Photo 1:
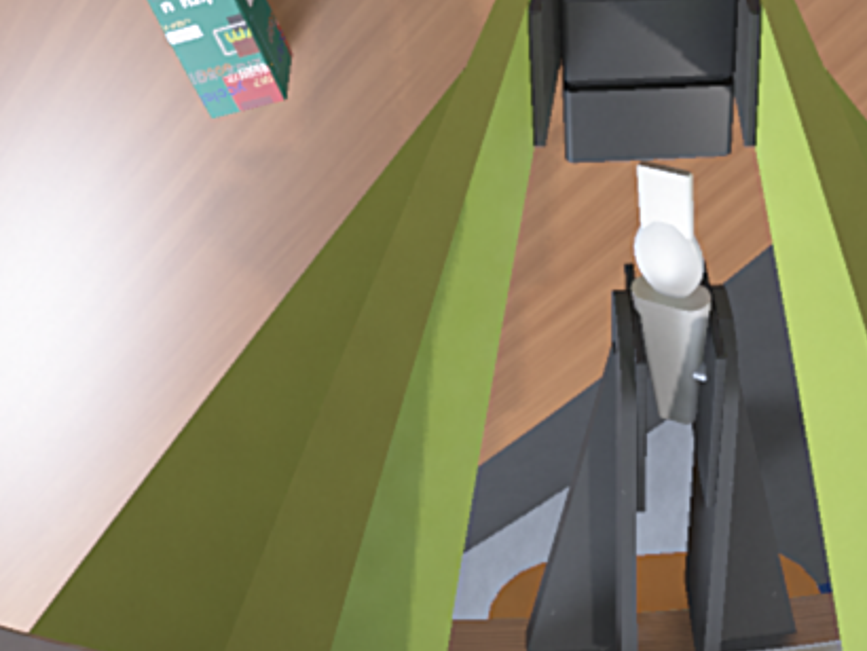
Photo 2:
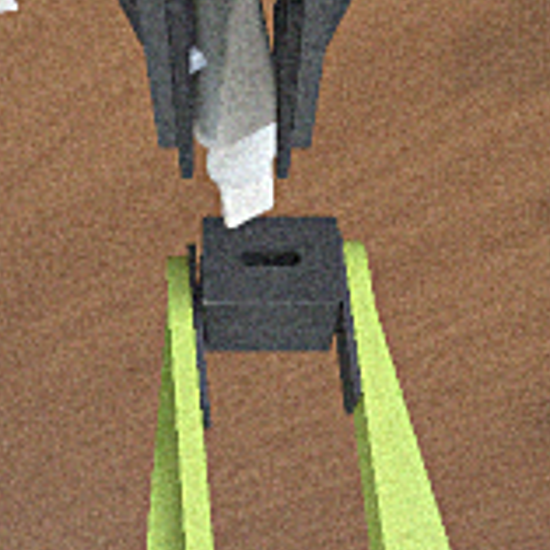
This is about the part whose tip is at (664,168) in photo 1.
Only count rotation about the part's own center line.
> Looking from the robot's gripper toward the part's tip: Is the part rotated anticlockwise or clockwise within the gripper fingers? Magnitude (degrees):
Anticlockwise, 29°
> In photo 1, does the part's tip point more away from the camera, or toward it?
Toward
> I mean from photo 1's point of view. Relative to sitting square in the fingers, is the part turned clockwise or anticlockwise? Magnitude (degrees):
Clockwise, 29°
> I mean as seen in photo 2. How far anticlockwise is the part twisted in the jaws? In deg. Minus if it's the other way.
+29
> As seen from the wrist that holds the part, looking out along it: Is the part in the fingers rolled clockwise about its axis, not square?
No
